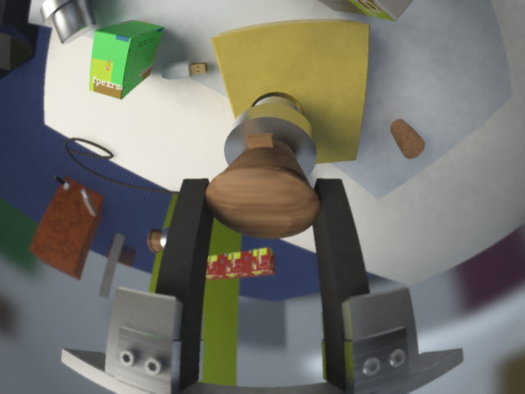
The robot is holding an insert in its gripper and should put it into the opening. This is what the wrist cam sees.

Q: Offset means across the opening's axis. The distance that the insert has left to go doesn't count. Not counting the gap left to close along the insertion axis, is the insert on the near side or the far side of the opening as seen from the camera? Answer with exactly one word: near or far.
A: near
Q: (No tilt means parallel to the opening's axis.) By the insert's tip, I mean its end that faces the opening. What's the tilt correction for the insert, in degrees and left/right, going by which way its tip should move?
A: 7° left
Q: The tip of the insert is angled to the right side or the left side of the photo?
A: It is angled to the right side.
